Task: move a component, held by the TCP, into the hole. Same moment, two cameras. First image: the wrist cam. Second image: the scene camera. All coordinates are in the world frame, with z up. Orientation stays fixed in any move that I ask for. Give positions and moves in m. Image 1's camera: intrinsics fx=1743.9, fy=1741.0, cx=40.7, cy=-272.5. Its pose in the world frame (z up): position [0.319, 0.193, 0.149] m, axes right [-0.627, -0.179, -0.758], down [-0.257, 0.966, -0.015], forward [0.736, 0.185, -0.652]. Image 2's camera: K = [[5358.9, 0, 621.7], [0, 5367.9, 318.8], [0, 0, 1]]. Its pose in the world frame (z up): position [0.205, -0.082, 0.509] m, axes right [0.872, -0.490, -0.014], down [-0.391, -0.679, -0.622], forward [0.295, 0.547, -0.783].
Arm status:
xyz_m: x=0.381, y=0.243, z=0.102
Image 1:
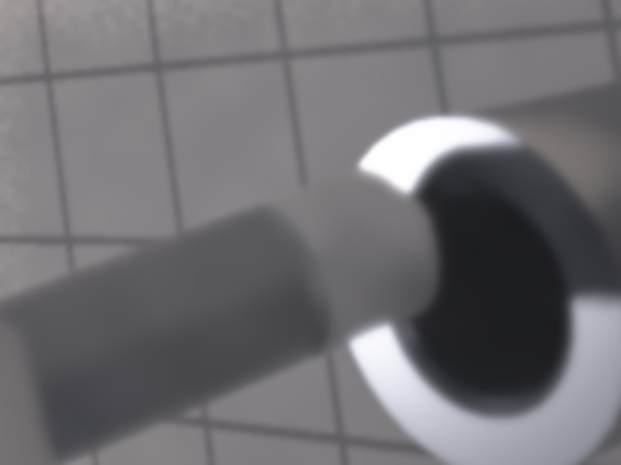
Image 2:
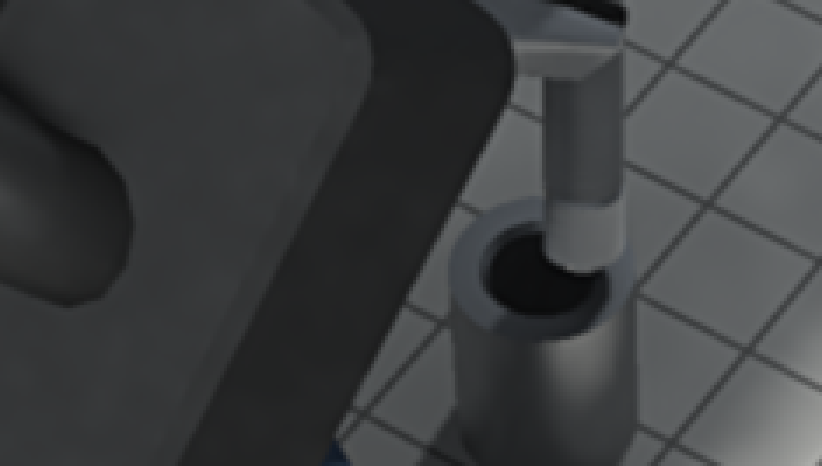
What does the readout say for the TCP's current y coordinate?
0.243 m
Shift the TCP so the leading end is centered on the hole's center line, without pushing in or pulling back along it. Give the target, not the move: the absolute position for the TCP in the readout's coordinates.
x=0.377, y=0.246, z=0.102
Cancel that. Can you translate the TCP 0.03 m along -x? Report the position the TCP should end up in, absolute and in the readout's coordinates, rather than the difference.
x=0.351, y=0.243, z=0.102
